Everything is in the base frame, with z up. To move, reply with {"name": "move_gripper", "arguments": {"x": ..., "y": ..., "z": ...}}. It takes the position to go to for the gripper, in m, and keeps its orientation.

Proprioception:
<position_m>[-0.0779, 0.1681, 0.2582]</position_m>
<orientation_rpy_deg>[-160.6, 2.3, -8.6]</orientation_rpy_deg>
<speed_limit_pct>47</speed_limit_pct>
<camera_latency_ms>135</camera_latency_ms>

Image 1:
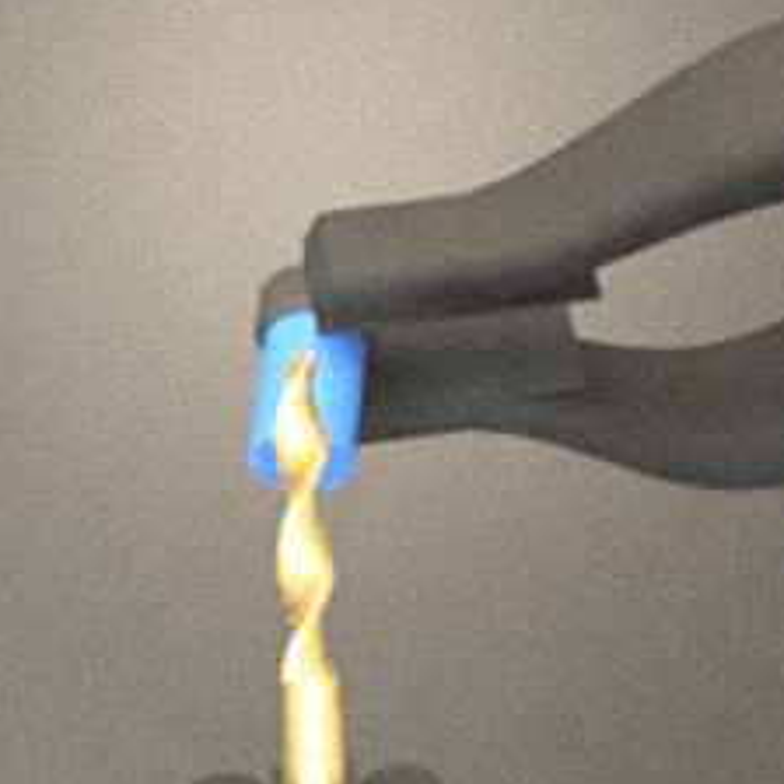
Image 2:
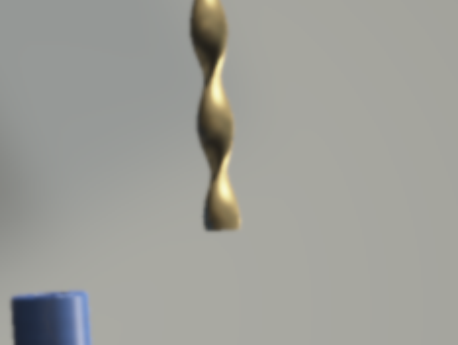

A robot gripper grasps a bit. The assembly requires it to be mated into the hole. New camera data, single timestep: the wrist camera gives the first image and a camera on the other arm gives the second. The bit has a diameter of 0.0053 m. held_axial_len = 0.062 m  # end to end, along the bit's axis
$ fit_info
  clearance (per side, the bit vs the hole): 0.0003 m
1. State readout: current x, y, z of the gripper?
[-0.0779, 0.1681, 0.2582]
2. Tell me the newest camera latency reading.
135 ms
